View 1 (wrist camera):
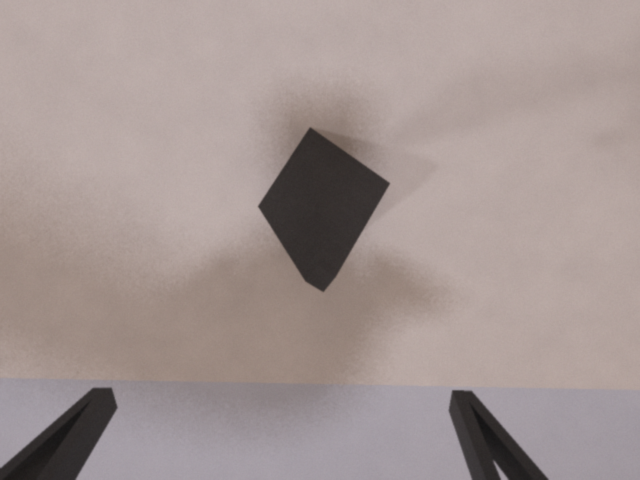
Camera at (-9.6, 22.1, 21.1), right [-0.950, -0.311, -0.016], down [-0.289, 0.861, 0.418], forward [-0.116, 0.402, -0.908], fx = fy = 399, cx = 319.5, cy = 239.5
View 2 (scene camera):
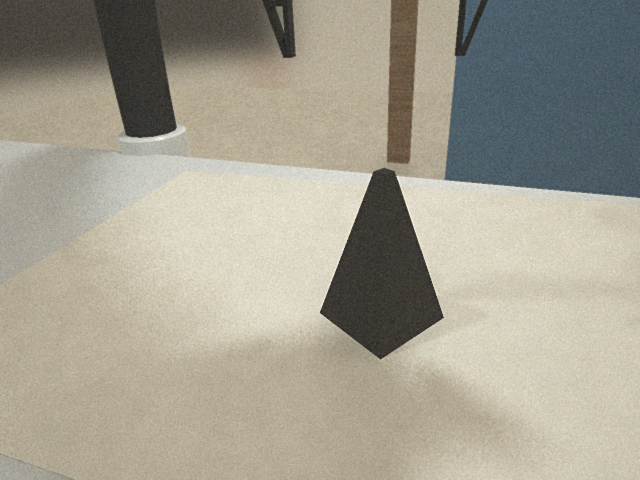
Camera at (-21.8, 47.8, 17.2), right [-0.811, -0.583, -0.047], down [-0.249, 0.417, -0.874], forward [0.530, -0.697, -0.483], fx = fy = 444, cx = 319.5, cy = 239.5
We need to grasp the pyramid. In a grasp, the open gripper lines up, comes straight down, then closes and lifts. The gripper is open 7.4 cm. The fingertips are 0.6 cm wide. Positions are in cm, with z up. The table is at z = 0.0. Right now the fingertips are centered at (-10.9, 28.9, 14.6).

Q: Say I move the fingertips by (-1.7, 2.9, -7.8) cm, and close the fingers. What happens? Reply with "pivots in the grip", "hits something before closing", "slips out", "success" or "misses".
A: misses

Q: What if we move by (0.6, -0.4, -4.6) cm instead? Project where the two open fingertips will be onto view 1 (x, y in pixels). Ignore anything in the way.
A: (165, 274) and (396, 274)

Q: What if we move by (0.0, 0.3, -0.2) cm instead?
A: (118, 398) and (441, 401)

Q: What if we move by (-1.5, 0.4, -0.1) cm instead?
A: (181, 423) and (500, 426)

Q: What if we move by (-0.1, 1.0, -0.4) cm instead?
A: (123, 414) and (431, 417)

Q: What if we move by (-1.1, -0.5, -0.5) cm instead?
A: (174, 377) and (497, 380)

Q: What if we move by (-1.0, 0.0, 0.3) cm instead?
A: (151, 421) and (495, 424)

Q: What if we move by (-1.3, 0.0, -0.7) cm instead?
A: (184, 387) and (491, 390)
